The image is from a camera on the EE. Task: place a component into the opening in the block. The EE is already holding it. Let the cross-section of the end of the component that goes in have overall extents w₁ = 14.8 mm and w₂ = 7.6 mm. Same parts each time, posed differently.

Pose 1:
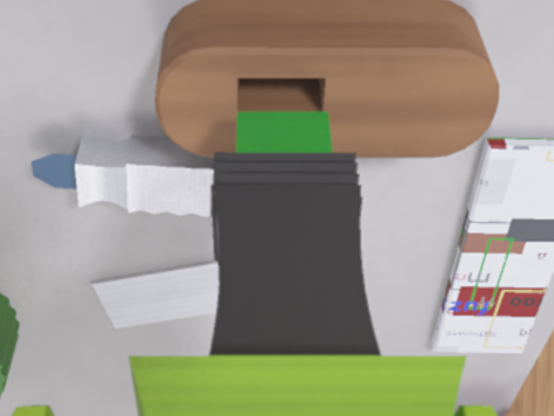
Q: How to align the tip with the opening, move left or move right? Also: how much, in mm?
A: 0.0 mm
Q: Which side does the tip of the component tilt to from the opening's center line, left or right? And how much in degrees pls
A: 0.0°
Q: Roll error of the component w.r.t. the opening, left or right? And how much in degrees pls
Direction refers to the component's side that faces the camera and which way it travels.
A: 0.0°
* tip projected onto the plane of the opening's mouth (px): [280, 97]
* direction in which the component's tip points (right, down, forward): [-0.01, -0.69, 0.72]

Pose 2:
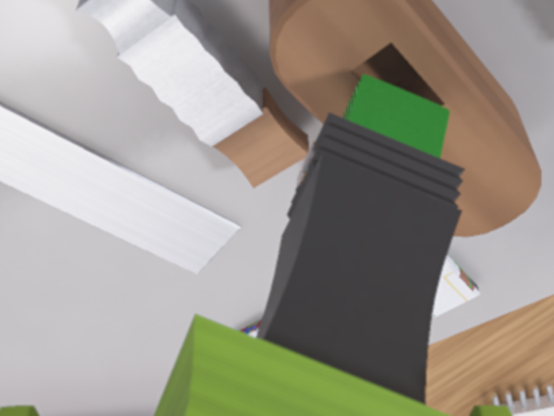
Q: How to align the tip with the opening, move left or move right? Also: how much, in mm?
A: right, 0.8 mm
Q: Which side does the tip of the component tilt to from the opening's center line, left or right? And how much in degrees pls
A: right, 16.9°
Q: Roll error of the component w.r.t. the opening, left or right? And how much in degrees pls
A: left, 31.7°
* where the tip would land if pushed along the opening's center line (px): [395, 97]
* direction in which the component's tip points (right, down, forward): [0.27, -0.73, 0.63]

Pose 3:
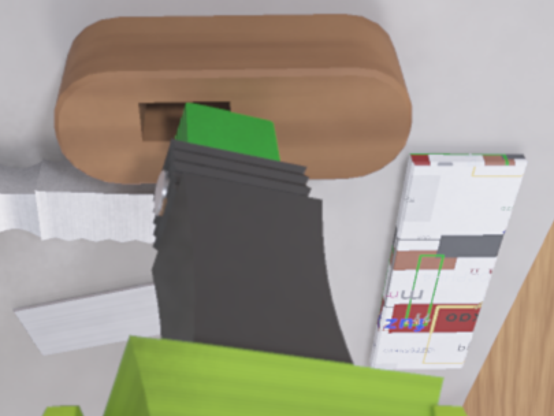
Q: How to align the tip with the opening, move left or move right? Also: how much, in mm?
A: left, 6.3 mm
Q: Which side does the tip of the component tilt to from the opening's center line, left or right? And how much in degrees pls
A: left, 3.0°
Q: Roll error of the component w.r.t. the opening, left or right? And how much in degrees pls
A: right, 17.8°
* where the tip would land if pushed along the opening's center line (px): [223, 121]
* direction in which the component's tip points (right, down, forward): [-0.10, -0.69, 0.72]

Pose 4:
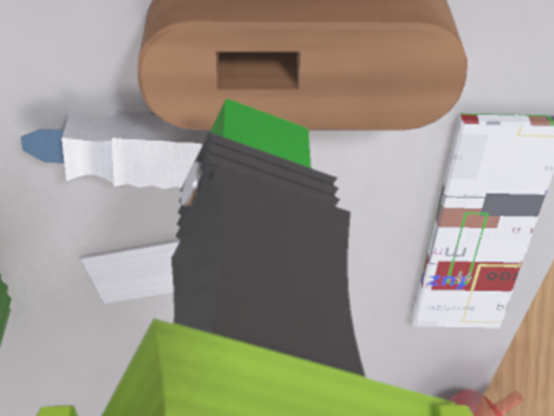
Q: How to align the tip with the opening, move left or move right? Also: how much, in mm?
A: 0.0 mm
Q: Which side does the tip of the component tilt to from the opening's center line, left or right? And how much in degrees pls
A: 0.0°
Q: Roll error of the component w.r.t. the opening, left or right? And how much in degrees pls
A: right, 23.7°
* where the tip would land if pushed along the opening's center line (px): [258, 70]
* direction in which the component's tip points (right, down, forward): [-0.01, -0.69, 0.72]

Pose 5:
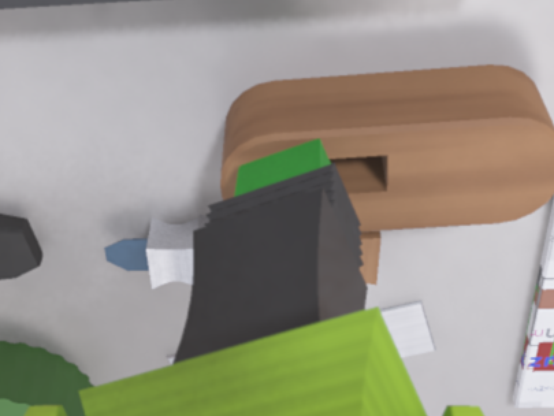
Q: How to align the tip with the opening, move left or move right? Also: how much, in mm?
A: right, 9.7 mm
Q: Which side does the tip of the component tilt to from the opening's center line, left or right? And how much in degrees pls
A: right, 1.9°
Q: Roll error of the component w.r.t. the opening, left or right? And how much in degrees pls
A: left, 18.2°
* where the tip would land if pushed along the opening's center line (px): [287, 161]
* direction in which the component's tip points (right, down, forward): [0.05, -0.59, 0.81]
